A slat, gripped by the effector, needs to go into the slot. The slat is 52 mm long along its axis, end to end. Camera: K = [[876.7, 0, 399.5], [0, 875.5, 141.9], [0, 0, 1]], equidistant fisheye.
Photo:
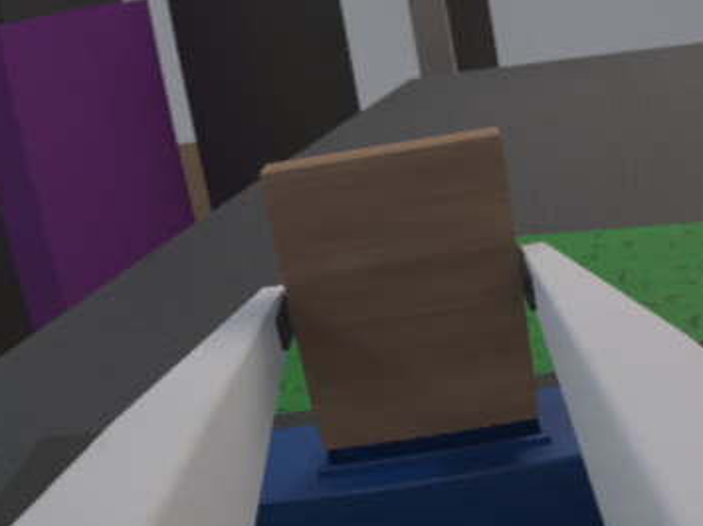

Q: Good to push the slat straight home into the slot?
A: Yes. It's lined up and straight, so guide it straight in.
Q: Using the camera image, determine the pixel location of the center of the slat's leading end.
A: [430, 427]
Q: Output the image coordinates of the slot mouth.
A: [432, 442]
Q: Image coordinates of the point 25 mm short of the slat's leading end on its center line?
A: [407, 303]
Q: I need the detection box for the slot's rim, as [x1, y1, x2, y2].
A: [324, 415, 542, 466]
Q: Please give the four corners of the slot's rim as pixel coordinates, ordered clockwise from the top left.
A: [327, 447], [537, 415], [542, 433], [324, 466]
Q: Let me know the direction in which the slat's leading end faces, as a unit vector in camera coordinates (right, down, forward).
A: [0.17, 0.97, 0.20]
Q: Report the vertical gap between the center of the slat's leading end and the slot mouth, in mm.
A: 3.2
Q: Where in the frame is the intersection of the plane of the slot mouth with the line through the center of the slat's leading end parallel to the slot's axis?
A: [432, 442]
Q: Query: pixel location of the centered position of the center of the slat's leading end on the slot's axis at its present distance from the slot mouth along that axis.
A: [429, 427]
